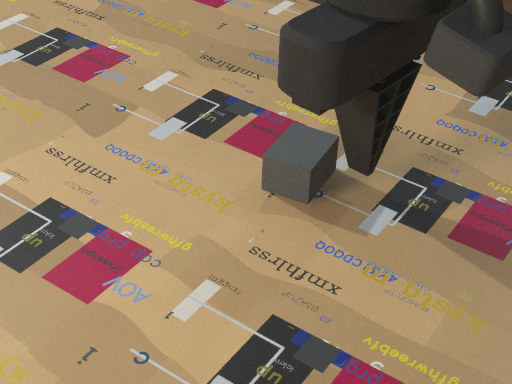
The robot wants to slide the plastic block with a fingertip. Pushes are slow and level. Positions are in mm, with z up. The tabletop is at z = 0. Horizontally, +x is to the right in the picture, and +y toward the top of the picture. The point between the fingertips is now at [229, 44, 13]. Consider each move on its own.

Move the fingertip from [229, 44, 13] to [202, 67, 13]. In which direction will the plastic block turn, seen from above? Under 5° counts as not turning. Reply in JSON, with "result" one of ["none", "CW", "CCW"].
{"result": "CCW"}

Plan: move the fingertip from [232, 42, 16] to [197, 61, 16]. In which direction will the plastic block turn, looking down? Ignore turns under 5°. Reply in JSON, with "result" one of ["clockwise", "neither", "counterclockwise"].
{"result": "counterclockwise"}

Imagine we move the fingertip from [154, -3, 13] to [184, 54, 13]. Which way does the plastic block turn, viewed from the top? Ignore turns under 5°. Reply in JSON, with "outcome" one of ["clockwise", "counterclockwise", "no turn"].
{"outcome": "clockwise"}

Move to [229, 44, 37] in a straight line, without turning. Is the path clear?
Yes.

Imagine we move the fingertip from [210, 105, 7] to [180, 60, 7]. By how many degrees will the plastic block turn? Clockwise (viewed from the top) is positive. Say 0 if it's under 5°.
-34

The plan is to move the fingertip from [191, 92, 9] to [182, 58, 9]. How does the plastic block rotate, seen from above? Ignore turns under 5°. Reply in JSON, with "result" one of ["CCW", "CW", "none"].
{"result": "CCW"}

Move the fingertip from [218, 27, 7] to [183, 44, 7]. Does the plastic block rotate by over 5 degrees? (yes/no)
yes

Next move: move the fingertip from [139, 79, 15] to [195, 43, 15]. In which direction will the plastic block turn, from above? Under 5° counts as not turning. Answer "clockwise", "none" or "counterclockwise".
counterclockwise

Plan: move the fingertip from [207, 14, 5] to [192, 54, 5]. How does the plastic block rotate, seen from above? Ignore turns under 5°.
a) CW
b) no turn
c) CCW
a

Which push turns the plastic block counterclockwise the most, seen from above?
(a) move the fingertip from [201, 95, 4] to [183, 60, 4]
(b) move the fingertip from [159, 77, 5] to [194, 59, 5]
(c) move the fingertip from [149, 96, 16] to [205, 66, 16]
(a)

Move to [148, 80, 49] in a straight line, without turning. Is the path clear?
No

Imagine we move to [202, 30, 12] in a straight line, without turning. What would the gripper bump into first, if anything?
The plastic block

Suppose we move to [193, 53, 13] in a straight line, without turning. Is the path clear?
No
